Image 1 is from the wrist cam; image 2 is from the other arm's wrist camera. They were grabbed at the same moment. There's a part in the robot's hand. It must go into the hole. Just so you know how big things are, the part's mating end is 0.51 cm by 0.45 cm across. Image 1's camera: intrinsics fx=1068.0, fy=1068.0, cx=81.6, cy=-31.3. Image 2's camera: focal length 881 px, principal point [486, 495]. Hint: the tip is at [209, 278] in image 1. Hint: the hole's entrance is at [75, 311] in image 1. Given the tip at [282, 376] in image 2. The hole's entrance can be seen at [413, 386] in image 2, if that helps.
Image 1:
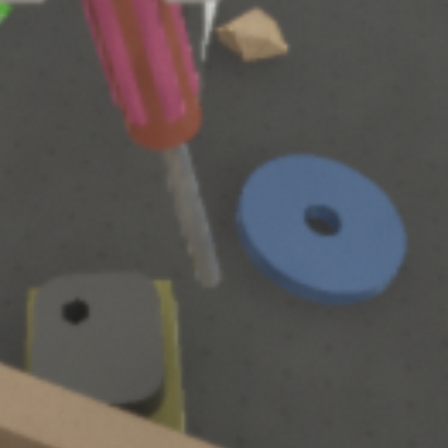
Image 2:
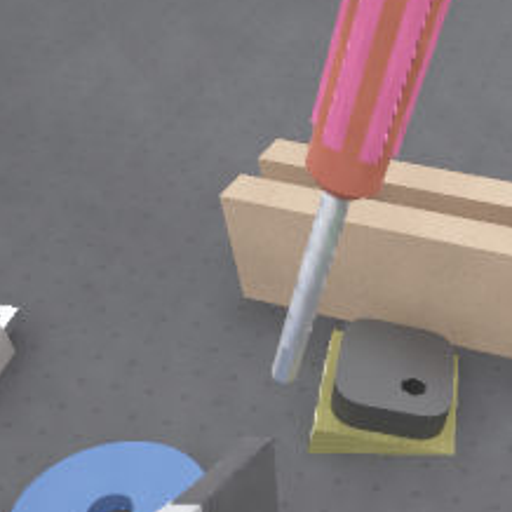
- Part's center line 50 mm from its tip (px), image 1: [163, 118]
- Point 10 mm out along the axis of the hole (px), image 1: [70, 282]
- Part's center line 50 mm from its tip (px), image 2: [345, 169]
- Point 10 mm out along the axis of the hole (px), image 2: [422, 351]
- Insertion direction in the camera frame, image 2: [-0.25, 0.63, 0.73]
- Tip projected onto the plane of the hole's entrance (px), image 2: [282, 377]
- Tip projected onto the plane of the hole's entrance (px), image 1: [209, 279]
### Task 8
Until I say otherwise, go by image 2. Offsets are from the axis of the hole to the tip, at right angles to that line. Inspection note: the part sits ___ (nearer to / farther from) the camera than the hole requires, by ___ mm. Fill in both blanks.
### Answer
Nearer to, 5.7 mm
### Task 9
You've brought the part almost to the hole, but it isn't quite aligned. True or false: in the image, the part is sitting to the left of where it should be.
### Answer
True
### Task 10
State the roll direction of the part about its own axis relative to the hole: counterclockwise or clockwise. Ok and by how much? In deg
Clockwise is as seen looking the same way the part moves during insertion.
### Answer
Unclear from this view: probably between 1° counterclockwise and 36° counterclockwise. I'd look again from closer, or from another side.
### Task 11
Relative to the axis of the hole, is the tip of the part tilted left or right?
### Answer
Left
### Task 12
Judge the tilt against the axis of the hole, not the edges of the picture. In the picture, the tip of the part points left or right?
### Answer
left
